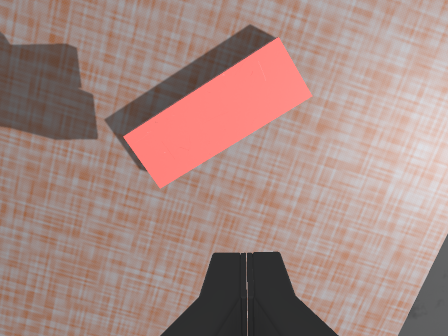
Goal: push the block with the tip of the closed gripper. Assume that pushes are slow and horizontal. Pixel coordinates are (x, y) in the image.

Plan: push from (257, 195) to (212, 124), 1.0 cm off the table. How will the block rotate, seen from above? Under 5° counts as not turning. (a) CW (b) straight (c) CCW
a
